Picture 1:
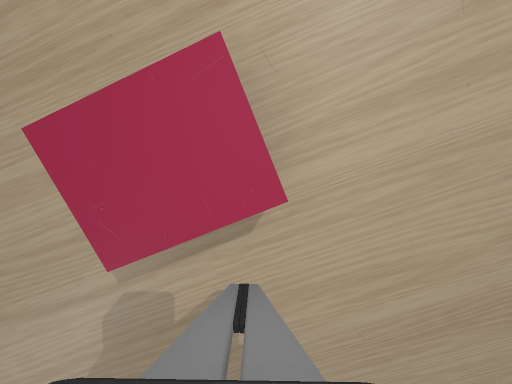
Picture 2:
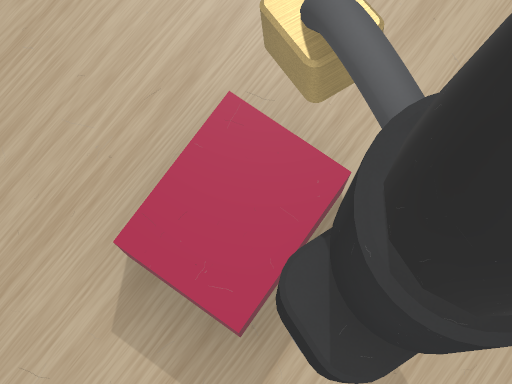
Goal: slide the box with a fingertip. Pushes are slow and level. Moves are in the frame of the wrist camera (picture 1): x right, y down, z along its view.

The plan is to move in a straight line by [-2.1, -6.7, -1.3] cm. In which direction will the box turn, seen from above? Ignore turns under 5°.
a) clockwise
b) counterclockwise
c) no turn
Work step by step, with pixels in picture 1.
The push goes from [244, 287] to [198, 158].
In picture 1, it goes mostly up.
The center of mass is at [174, 162]. Projected to the push's height, it's at [170, 163].
The push's line passes right of the center of mass.
Pushing up, right of the center of mass, turns it counterclockwise.
Answer: b

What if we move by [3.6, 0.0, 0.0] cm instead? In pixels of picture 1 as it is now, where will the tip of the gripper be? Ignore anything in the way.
[312, 287]

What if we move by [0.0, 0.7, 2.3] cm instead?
[246, 282]

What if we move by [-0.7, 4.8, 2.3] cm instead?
[235, 346]

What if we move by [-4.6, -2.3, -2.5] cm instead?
[132, 257]

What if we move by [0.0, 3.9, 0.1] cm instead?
[244, 359]
